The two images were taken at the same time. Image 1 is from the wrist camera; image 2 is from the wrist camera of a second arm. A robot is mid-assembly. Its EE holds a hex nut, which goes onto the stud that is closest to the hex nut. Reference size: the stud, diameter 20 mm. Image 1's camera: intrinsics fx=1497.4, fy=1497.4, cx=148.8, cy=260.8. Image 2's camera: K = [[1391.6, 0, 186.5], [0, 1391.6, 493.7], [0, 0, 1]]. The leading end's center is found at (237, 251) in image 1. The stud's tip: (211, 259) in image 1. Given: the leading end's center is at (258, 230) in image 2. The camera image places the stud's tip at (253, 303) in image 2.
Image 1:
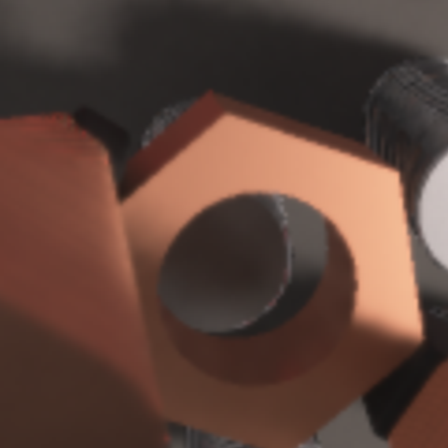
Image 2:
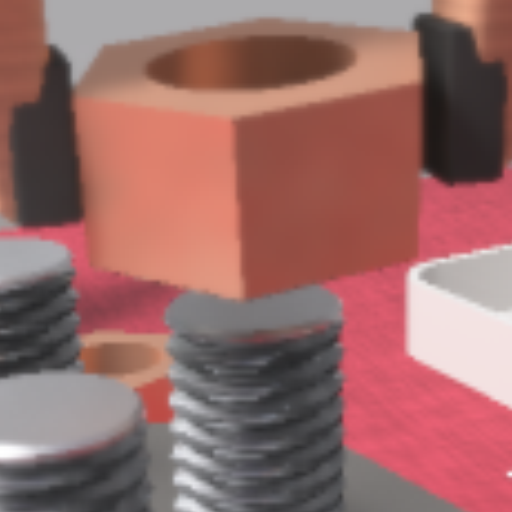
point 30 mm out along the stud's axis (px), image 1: (220, 348)
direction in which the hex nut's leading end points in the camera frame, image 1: [-0.07, -0.24, 0.97]
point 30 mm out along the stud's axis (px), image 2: (242, 12)
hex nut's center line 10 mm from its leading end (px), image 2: (253, 133)
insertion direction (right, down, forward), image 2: [0.06, 0.90, 0.43]
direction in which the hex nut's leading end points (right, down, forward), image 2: [0.07, 0.85, 0.52]
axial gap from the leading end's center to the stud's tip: 9.2 mm
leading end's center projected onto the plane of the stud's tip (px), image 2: (261, 316)
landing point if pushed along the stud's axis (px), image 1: (233, 228)

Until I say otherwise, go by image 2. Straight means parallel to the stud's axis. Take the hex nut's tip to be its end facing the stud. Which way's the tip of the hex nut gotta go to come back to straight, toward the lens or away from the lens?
Toward

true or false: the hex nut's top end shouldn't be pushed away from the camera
false

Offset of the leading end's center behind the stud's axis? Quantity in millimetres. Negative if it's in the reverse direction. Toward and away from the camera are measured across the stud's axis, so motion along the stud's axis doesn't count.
-4.5

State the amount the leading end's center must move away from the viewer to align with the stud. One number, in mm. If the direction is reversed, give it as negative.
4.5
